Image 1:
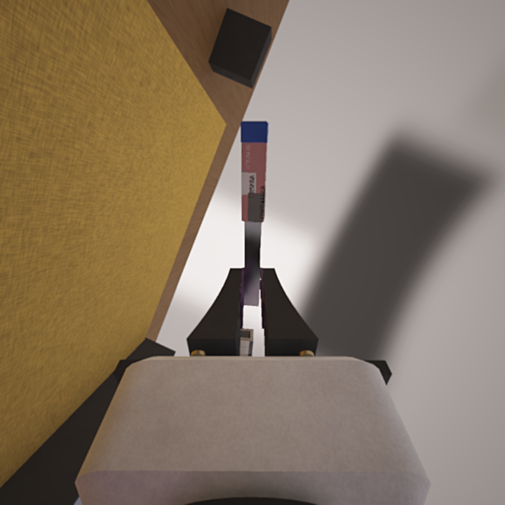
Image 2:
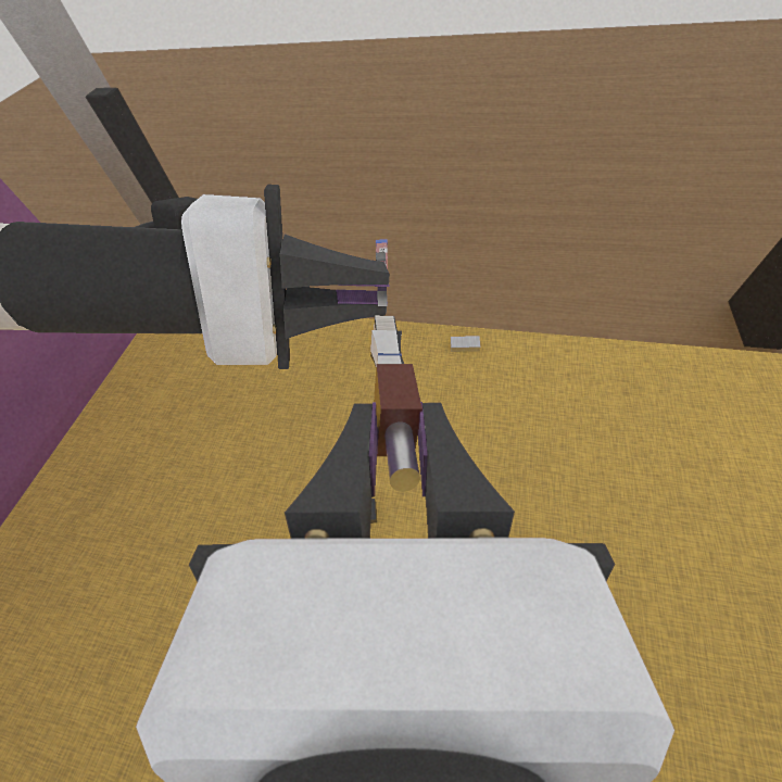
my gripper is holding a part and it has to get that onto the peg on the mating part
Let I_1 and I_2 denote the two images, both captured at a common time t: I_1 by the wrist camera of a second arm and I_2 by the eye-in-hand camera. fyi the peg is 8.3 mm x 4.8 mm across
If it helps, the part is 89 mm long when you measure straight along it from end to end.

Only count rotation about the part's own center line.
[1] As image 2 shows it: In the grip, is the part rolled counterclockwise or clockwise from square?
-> clockwise

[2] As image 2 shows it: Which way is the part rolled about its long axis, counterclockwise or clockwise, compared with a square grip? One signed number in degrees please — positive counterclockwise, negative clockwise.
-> -5.6

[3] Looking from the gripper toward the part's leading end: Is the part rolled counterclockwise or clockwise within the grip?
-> clockwise

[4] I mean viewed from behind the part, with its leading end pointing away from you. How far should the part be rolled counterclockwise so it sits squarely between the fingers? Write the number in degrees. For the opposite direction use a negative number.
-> 5.6
